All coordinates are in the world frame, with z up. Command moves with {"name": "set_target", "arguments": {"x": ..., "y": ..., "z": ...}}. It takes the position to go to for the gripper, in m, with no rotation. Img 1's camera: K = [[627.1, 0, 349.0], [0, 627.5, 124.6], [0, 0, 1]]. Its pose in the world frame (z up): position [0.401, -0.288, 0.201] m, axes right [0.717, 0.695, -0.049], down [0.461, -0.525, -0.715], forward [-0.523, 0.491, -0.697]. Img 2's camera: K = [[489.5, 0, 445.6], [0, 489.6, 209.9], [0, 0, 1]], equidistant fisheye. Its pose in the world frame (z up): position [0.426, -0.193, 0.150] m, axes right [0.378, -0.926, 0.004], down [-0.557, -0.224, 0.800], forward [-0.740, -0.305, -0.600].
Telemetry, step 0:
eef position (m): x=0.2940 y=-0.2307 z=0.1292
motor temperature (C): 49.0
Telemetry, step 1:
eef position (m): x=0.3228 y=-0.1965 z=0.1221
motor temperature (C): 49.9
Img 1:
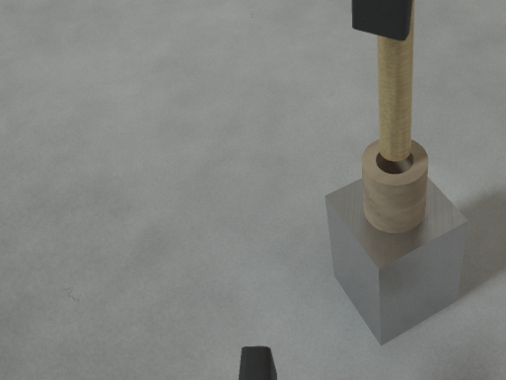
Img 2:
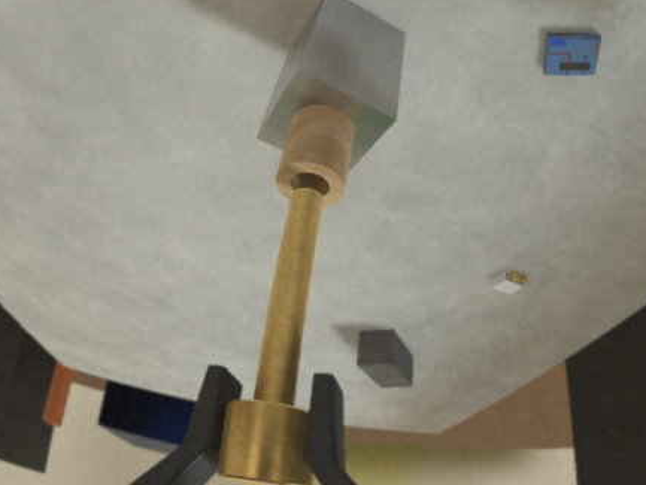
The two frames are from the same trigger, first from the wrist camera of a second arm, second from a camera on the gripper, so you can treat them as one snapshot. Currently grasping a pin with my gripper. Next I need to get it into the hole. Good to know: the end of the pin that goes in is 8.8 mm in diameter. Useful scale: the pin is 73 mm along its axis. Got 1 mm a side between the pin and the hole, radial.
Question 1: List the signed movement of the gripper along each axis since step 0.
x=0.0288 y=0.0342 z=-0.0071
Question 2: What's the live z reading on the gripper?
0.1221 m
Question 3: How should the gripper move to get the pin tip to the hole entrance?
{"name": "set_target", "arguments": {"x": 0.3226, "y": -0.1964, "z": 0.1188}}
